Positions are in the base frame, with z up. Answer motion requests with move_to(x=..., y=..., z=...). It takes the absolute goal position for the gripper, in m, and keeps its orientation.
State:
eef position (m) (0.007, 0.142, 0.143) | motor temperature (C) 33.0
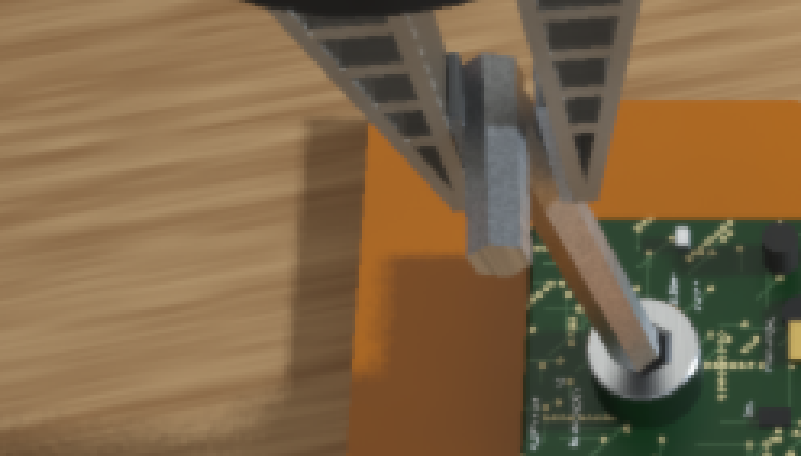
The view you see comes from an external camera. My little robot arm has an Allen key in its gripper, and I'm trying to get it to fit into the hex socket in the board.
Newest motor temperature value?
33.0 C
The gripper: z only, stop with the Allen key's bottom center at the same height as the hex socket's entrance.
move_to(x=0.007, y=0.142, z=0.138)
